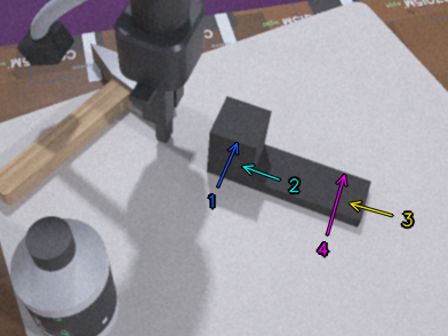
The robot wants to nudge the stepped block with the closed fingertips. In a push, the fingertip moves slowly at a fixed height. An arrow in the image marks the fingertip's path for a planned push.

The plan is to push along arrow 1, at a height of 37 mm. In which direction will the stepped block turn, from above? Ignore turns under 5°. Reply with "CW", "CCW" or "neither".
CW
